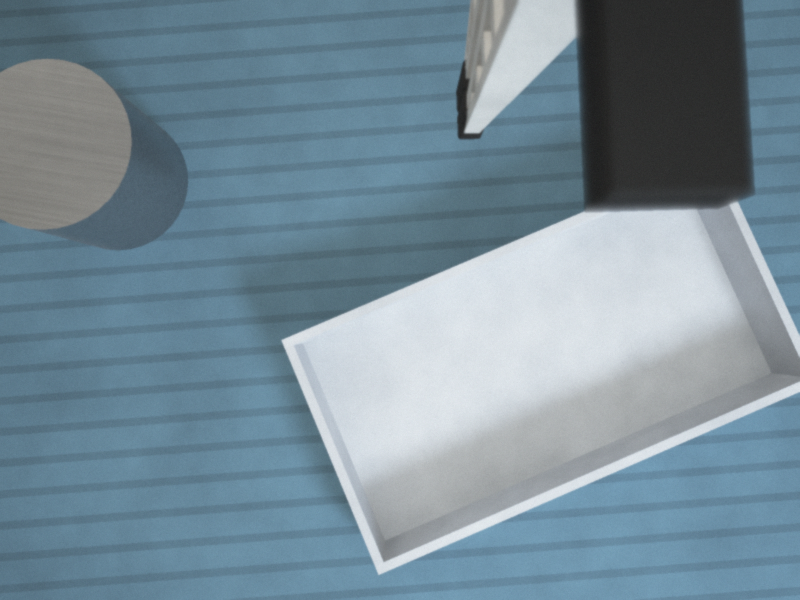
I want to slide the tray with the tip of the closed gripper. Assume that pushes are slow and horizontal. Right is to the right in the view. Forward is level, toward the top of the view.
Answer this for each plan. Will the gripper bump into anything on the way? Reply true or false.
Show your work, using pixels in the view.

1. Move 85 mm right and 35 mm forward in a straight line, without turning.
Path of the gripper's tip: (468, 114) to (744, 1)
Height above the table: 110 mm to 110 mm
Nothing is in the way.
Answer: false
